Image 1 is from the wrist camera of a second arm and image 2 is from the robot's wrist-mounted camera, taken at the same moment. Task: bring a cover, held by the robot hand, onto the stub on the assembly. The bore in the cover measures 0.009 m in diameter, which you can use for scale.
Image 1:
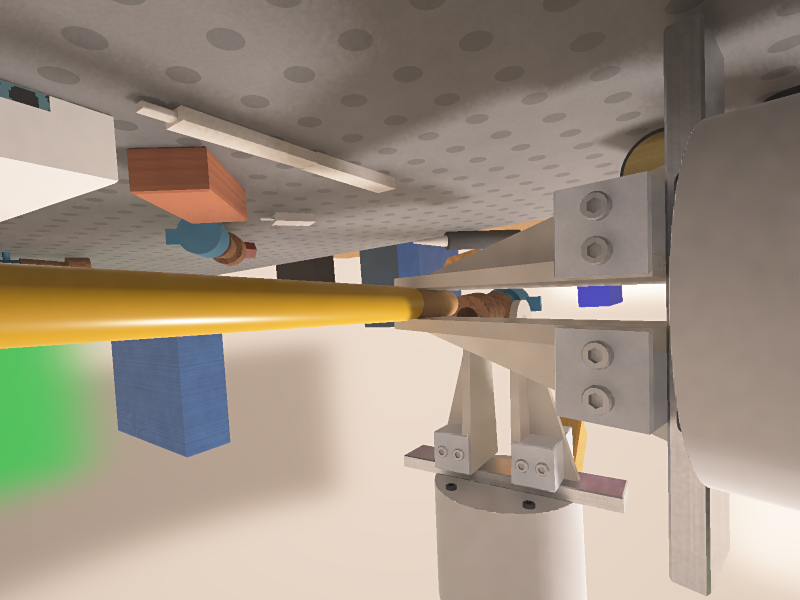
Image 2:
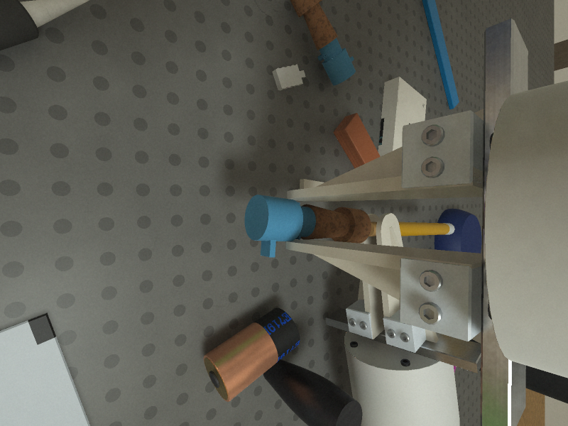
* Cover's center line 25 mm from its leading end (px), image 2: [323, 223]
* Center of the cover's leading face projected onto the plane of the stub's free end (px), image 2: [376, 226]

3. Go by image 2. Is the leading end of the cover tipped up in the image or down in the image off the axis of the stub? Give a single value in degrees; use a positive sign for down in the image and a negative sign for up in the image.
3

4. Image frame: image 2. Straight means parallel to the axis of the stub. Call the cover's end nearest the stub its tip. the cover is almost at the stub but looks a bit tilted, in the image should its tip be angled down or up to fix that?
its tip should be angled up.
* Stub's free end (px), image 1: [446, 303]
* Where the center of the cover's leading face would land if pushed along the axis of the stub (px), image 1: [442, 320]
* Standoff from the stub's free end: 19.6 mm
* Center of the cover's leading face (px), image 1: [467, 318]

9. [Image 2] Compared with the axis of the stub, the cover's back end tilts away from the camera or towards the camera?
Away

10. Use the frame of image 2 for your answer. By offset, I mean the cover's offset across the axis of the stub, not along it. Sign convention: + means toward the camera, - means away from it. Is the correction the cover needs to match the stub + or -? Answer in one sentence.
The correction is -.

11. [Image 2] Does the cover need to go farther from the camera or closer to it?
Farther from the camera, by 5.9 mm.
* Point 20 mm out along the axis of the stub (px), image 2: [347, 229]
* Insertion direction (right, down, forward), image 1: [-0.56, -0.01, -0.83]
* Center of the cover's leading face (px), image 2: [357, 226]
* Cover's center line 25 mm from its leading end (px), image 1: [488, 311]
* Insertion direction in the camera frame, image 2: [0.74, 0.04, 0.67]
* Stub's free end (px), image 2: [367, 229]

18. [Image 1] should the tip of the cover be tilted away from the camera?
yes

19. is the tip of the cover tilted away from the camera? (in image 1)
no
